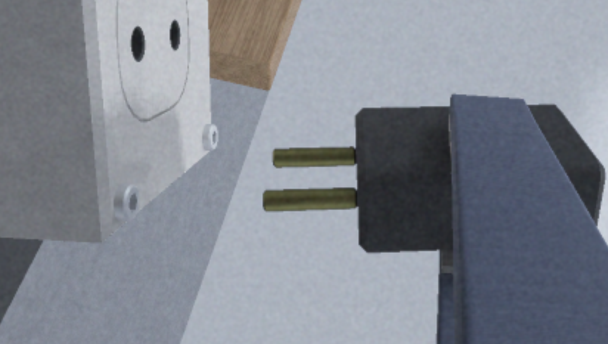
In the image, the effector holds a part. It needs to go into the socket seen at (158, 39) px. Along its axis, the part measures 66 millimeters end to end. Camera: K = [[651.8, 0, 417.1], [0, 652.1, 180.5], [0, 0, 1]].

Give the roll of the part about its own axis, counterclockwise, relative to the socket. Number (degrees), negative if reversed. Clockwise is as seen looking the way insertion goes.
11
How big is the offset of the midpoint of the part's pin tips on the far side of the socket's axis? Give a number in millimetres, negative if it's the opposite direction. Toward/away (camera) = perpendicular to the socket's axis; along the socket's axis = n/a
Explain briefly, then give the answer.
Leading end at [268, 178], socket at [158, 39]
Gap along the axis ≈ 20.7 mm
Pushed straight in, it lands at [169, 172]
Its miss has a component of 15.1 px away from the camera
Scale that way ≈ 1.83 px/mm
Offset = 15.1 / 1.83 = 8.3 mm
Answer: 8.3
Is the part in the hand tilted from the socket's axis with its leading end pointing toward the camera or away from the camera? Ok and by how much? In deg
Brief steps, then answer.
Leading end at [268, 178]
50 mm back along its center line: [503, 171]
If it were straight, that would be at [505, 192]
The difference has a component of 3.0 px away from the camera
At about 0.84 px/mm, that's 3.0 / 0.84 = 3.6 mm
Its rear end leans asin(3.6 / 50) = 4° that way, so its leading end points toward the camera
Answer: 4° toward
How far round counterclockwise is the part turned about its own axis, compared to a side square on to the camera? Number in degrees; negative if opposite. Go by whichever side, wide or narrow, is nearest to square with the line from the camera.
28
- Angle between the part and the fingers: 97°
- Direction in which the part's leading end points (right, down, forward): [-1.00, 0.03, -0.09]
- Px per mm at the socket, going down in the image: 5.3
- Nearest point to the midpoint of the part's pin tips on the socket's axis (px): [266, 46]
